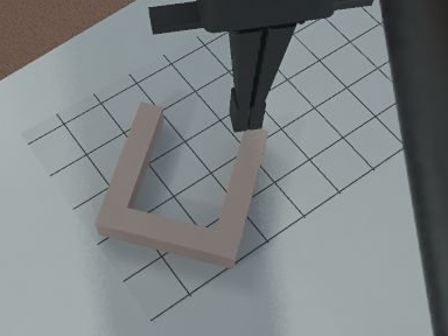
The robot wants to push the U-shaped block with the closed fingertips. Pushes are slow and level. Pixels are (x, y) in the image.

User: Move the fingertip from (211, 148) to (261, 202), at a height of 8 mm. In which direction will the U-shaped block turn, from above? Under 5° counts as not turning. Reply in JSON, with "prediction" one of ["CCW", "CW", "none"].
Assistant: {"prediction": "CW"}
